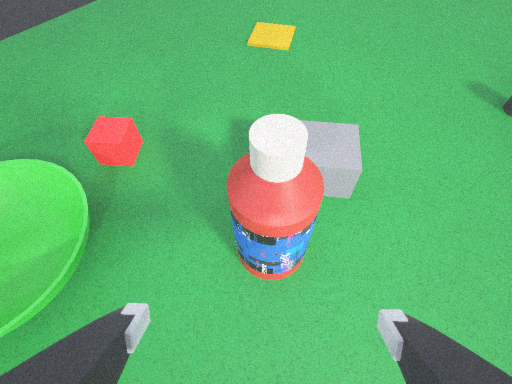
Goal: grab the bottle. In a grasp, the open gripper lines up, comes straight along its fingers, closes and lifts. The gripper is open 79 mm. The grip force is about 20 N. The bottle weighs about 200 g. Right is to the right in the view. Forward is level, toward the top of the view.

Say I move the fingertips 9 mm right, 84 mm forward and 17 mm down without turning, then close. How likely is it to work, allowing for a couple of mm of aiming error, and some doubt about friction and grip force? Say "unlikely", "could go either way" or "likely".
likely
